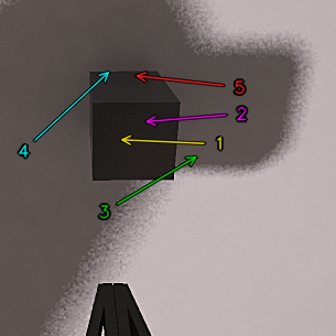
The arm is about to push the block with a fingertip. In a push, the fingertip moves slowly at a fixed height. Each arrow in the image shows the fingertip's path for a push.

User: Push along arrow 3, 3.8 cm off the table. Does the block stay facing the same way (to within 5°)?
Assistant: No.
